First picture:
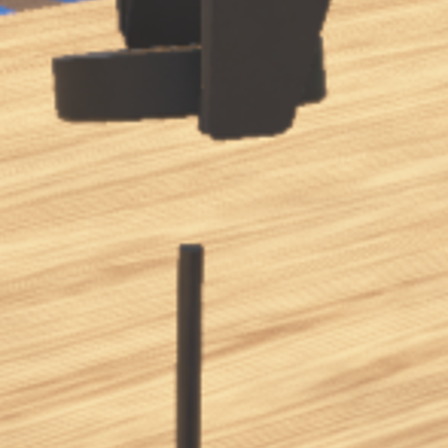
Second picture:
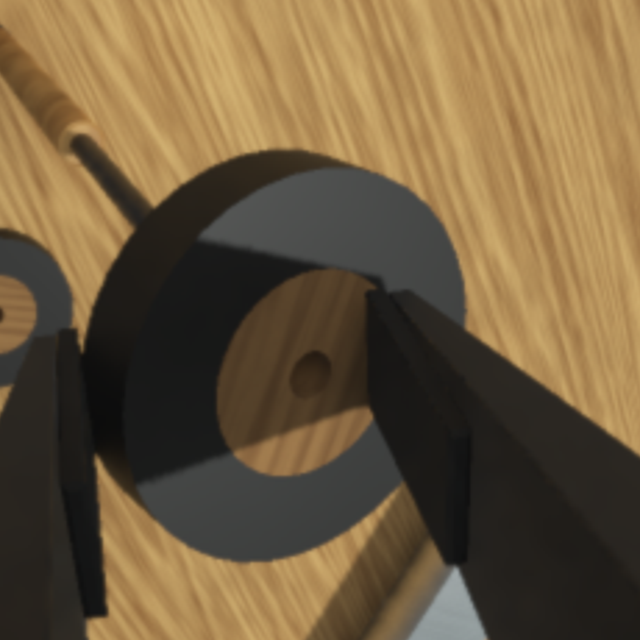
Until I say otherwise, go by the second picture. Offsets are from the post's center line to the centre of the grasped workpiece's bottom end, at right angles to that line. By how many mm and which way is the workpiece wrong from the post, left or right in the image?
1.0 mm right
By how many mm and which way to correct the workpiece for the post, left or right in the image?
1.0 mm left
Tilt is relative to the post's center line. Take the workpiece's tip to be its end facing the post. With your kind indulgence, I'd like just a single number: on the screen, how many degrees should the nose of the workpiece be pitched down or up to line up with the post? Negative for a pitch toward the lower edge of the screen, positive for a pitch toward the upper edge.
+2°
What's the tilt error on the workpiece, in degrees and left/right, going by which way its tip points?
14° left
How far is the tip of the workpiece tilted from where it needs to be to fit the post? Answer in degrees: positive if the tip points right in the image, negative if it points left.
-14°
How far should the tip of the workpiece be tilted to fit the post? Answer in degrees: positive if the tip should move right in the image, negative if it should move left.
+14°
